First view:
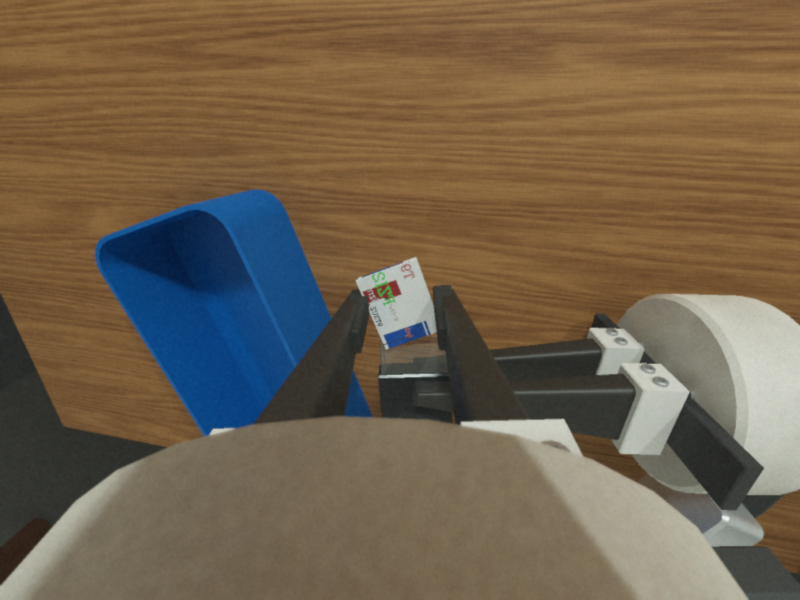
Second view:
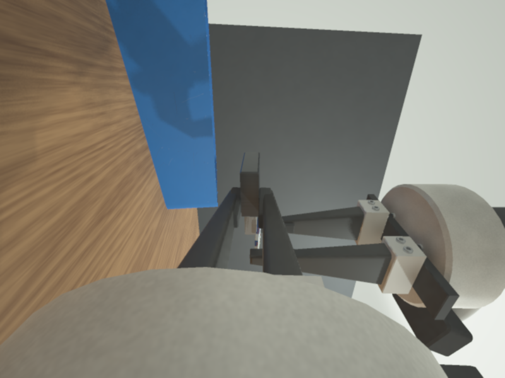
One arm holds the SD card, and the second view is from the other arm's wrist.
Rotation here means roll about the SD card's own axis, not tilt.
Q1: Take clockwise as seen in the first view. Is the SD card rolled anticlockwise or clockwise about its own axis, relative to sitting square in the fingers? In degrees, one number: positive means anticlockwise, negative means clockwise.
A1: +5
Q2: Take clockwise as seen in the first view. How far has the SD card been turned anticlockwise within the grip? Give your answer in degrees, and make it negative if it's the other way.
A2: +5
